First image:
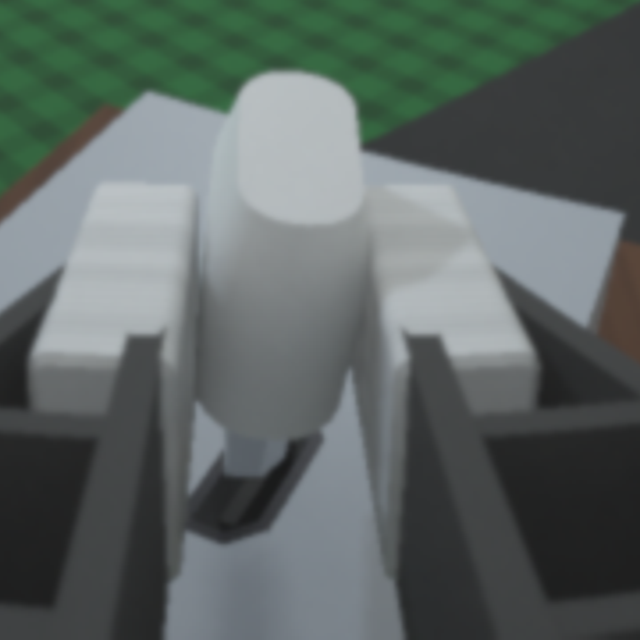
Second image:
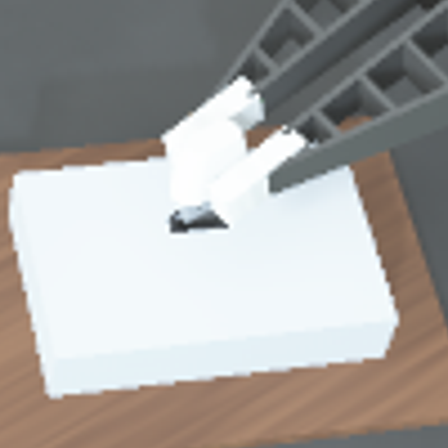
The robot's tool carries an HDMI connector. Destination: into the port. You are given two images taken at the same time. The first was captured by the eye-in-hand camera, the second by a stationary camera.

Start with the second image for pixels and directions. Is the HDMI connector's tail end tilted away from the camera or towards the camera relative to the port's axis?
Away
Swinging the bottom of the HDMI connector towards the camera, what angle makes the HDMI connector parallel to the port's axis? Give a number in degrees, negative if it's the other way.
-6
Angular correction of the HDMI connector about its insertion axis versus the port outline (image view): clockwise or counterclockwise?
clockwise
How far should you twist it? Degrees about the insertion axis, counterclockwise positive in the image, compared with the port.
-26
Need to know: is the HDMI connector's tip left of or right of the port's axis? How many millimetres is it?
0 mm
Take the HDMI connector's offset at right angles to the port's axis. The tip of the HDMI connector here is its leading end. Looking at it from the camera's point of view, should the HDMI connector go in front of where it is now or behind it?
behind
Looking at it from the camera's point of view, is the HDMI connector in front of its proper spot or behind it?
front
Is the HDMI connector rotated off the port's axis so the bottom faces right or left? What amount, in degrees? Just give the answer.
3° right
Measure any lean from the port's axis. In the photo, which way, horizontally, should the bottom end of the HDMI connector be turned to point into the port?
Left
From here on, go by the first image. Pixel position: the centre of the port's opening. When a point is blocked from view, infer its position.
[258, 469]
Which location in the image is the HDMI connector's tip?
[253, 408]
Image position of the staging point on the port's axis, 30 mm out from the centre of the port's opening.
[259, 188]
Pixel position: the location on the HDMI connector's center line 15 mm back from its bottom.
[276, 279]
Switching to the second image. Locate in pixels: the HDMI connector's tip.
[200, 207]
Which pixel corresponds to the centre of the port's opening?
[198, 219]
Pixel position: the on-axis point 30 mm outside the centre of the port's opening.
[215, 155]
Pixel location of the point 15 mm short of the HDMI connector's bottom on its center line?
[207, 169]
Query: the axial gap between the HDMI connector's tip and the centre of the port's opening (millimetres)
7
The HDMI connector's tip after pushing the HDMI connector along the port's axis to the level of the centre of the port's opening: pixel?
[197, 221]
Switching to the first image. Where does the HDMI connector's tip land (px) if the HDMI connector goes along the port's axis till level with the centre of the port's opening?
[253, 462]
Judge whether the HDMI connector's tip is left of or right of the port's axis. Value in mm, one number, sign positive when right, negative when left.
0
